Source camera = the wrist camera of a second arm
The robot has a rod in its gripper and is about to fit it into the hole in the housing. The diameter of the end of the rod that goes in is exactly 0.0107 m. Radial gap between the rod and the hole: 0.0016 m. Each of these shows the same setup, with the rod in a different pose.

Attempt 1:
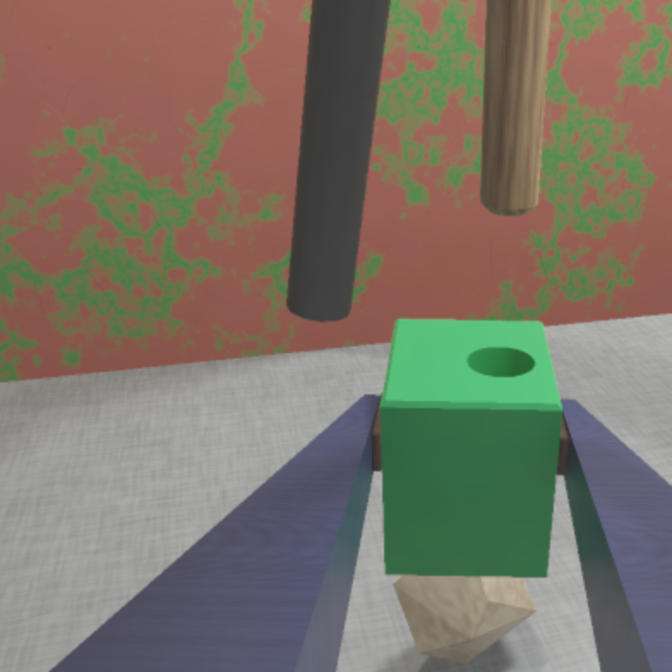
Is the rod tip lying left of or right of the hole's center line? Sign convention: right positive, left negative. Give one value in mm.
0
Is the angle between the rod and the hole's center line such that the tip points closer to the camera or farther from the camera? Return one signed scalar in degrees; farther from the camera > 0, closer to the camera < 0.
0
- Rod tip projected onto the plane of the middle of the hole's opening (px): x=500, y=361

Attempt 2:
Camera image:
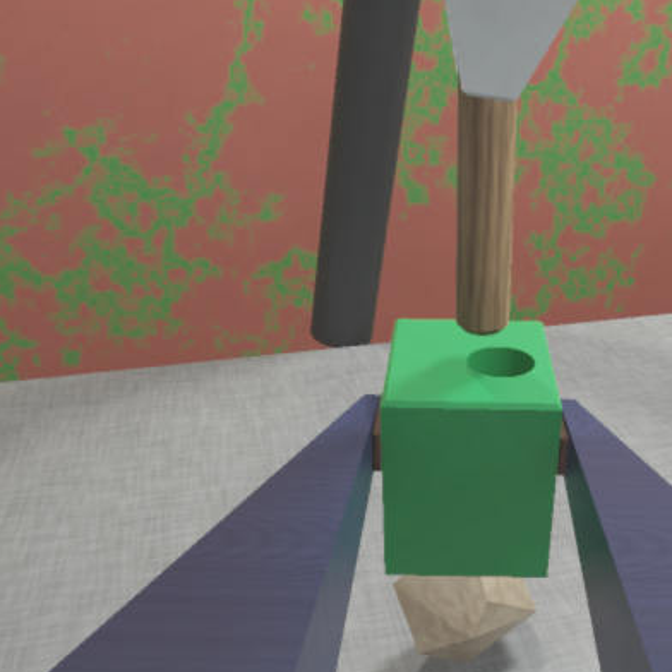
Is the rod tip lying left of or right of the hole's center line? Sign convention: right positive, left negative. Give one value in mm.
-4
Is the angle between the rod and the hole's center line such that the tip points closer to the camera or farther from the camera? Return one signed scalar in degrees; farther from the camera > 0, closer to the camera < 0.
-4
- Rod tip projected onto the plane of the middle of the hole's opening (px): x=481, y=356

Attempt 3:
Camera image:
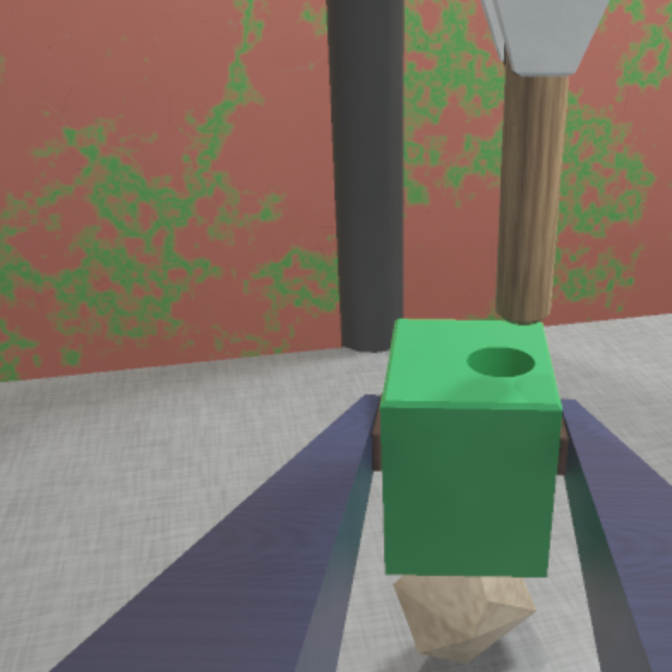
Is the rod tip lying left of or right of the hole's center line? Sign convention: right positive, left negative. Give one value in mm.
4
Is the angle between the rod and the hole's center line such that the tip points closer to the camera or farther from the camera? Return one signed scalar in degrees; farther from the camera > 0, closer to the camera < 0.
0
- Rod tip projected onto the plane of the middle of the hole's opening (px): x=519, y=366

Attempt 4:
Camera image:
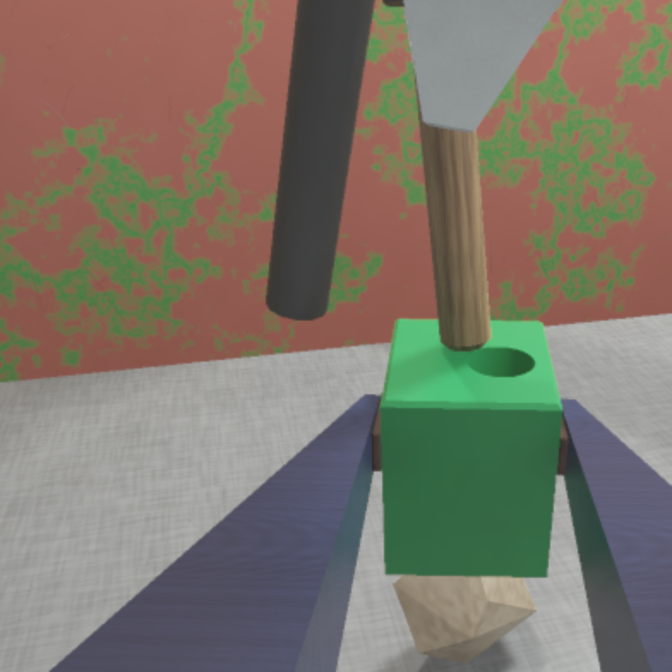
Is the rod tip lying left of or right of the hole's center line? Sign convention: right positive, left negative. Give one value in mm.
-7
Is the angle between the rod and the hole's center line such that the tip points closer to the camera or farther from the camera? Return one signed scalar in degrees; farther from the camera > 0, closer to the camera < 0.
-7
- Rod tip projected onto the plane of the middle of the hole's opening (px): x=466, y=349

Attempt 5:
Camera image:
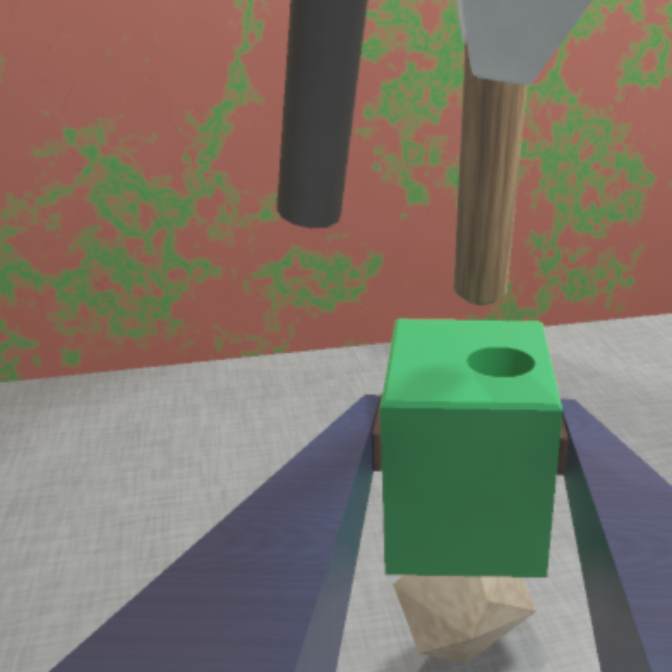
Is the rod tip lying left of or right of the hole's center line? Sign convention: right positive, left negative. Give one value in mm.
-5
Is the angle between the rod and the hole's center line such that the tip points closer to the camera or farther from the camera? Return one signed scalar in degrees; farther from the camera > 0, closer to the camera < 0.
11
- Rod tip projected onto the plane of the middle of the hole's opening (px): x=477, y=351

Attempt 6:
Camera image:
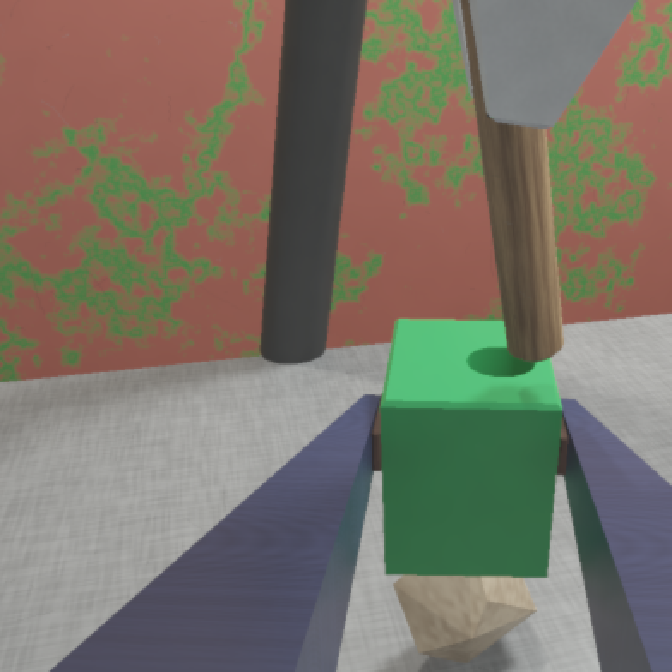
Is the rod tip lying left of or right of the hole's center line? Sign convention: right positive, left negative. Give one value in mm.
7
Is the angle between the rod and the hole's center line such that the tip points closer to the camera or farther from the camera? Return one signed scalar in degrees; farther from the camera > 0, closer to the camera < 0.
9
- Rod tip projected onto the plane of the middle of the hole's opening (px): x=534, y=381

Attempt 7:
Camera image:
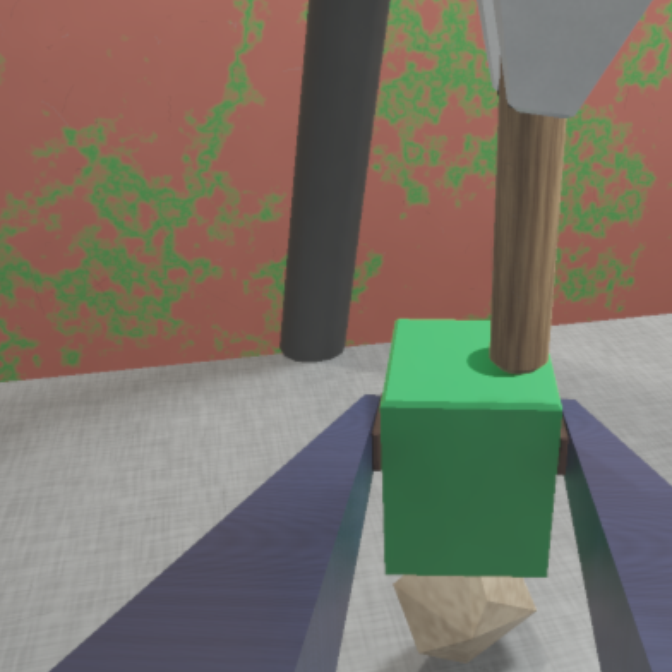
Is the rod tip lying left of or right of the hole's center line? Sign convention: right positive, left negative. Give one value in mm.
3
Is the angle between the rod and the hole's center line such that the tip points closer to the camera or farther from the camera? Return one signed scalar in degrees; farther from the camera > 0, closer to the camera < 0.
0
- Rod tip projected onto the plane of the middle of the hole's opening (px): x=516, y=397

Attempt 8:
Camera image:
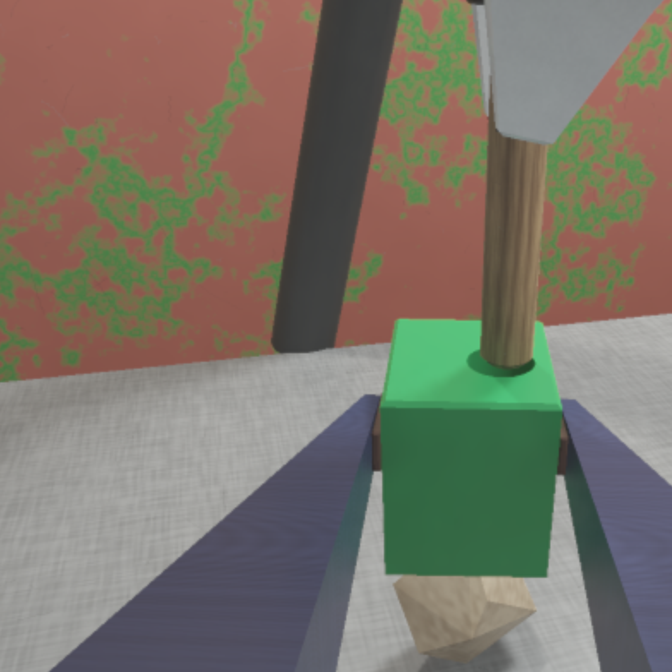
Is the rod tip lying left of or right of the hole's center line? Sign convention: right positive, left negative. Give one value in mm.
1
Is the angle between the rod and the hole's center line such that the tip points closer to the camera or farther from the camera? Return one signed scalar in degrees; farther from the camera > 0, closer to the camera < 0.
0
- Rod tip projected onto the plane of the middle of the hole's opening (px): x=505, y=361
